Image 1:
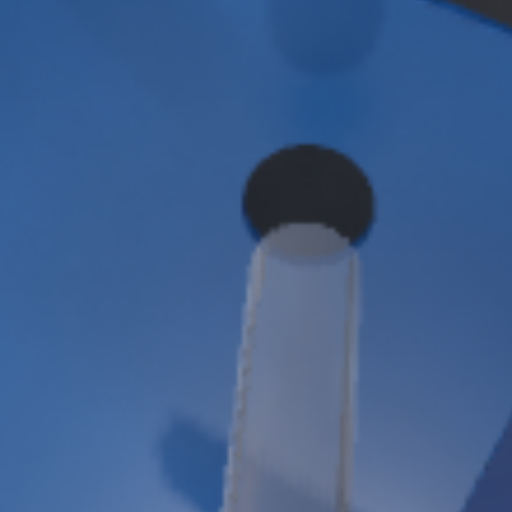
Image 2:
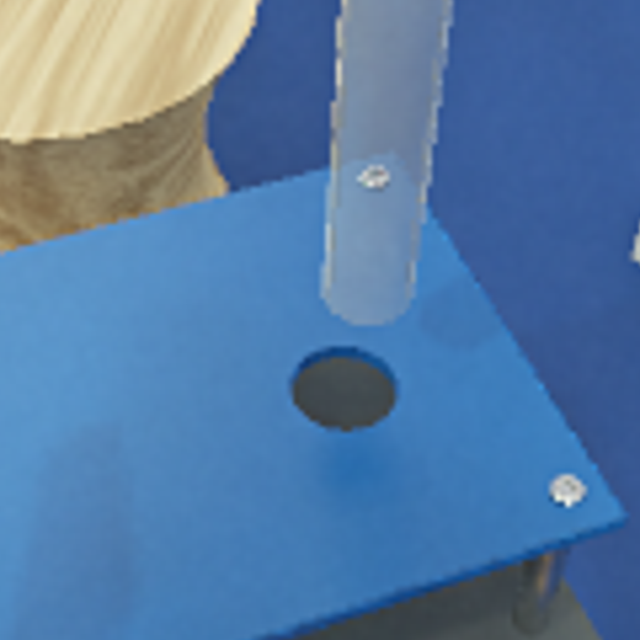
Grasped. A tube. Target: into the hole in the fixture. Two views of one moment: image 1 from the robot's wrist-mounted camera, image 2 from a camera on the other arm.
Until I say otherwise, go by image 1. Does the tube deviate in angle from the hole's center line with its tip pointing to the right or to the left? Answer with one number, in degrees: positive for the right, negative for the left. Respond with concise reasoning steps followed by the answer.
Tip at (305, 273)
30 mm back along its center line: (291, 450)
If it were straight, that would be at (286, 446)
The difference has a component of 6.2 px to the right
At about 11.62 px/mm, that's 6.2 / 11.62 = 0.5 mm
Its back end leans asin(0.5 / 30) = 1° that way, so its tip points to the left
=> -1
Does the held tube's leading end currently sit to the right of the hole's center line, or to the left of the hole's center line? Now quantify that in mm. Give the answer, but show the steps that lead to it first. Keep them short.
Tip at (305, 273), hole at (308, 207)
Gap along the axis ≈ 17.3 mm
Pushed straight in, it lands at (314, 189)
Its miss has a component of 4.2 px to the right
Scale that way ≈ 9.71 px/mm
Offset = 4.2 / 9.71 = 0.4 mm
=> 0.4 mm right
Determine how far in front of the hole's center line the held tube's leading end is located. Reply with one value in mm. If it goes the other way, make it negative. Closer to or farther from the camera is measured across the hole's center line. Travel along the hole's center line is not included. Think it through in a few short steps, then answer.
Image 1: tip at (305, 273), hole at (308, 207)
Image 2: tip at (367, 291), hole at (344, 387)
Let g be the gap along the axis, d the offset away from image 1's camera, and s the offset to the right in image 1
s ≈ 0.4 mm
In image 1 it looks 6.1 mm out along the axis: 0.46 g + 0.89 d = 6.1
In image 2 it looks 11.7 mm out along the axis: 0.63 g - 0.52 d - 0.58 s = 11.7
Solving: g = 17.2 mm, d = -2.1 mm
=> 2.1
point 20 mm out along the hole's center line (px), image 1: (297, 305)
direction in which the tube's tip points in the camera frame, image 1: [0.04, -0.68, 0.73]
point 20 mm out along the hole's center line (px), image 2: (353, 280)
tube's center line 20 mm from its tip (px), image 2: (379, 170)
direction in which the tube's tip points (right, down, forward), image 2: [-0.01, 0.62, 0.79]
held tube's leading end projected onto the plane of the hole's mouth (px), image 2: (358, 382)
